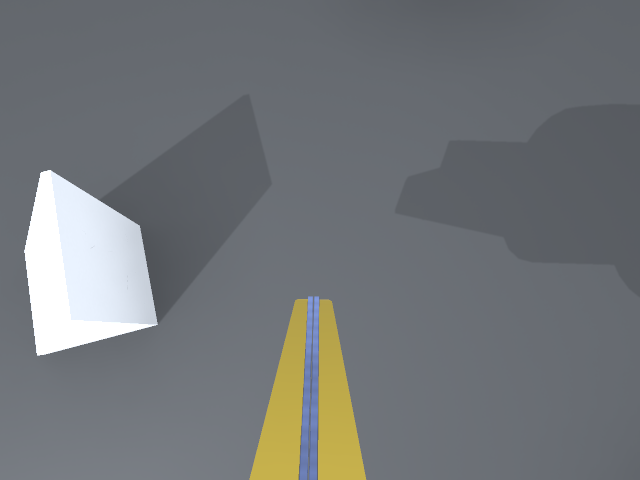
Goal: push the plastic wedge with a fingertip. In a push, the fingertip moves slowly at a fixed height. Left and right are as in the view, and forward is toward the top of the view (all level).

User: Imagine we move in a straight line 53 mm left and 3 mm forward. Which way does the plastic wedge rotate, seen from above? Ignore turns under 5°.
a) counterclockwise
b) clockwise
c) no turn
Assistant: b
